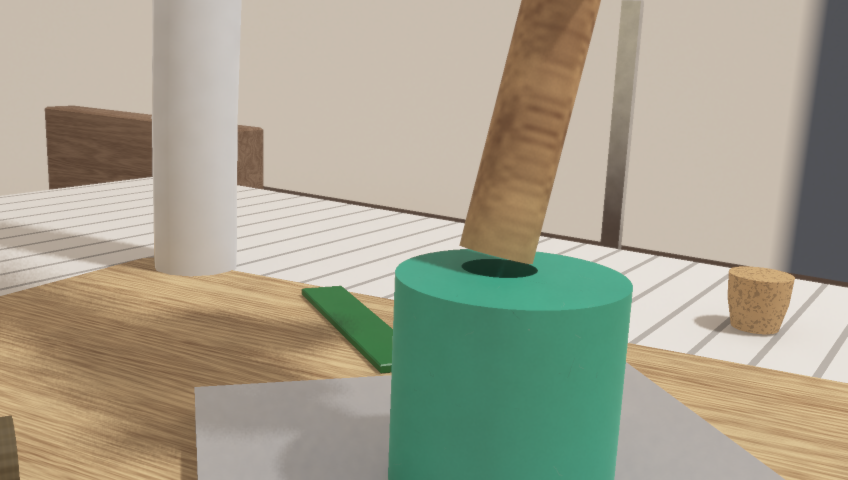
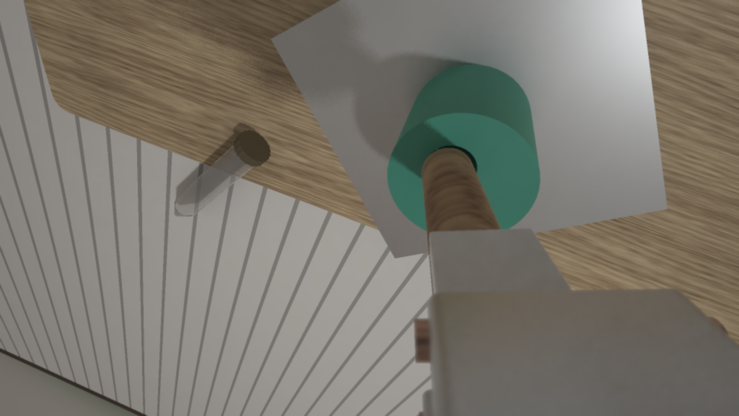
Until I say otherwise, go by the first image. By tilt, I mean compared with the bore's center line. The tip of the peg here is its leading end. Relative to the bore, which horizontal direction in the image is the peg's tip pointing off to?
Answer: Left
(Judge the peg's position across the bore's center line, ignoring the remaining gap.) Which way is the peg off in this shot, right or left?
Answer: It's off to the left.
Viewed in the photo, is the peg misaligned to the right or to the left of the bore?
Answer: Left
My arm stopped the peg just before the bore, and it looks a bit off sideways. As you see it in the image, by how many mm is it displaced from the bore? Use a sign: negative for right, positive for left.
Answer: +1.3 mm
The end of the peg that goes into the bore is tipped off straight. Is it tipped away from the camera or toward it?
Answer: toward
